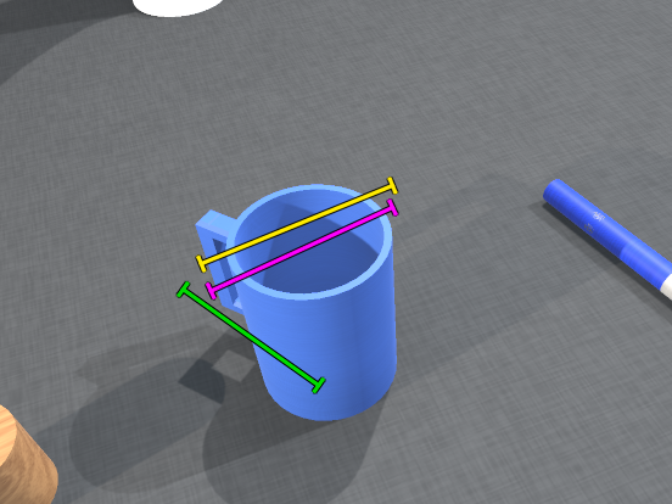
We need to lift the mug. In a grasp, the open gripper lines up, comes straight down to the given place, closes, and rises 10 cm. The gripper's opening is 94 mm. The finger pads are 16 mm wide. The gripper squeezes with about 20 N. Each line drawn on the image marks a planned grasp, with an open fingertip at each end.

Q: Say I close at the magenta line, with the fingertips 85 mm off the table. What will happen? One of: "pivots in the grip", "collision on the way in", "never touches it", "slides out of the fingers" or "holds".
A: holds
